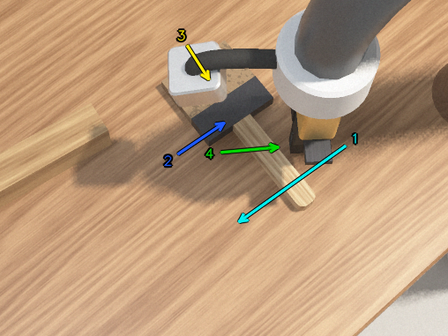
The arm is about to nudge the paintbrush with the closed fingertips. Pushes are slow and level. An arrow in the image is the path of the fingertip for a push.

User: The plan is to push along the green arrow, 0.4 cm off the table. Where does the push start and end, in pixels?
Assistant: From [221, 152] to [277, 147]

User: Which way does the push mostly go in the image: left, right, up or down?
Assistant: right

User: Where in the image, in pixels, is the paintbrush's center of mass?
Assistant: [234, 114]

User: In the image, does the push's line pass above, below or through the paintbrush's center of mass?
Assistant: Below it

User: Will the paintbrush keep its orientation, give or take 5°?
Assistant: No.
